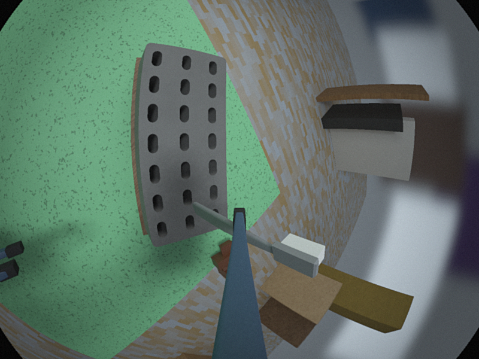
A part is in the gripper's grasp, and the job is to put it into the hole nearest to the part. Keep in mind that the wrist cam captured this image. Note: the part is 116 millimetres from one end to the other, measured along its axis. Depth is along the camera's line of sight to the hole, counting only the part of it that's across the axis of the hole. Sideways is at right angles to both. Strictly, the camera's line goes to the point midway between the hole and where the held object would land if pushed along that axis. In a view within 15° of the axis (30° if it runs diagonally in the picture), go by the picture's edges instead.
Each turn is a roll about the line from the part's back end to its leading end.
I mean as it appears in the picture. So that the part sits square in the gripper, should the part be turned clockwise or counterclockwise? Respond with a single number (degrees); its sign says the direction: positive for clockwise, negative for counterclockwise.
16

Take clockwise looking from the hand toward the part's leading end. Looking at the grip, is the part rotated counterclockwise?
yes

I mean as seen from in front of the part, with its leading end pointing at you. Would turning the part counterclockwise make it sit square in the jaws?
yes

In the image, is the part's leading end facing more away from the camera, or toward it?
away
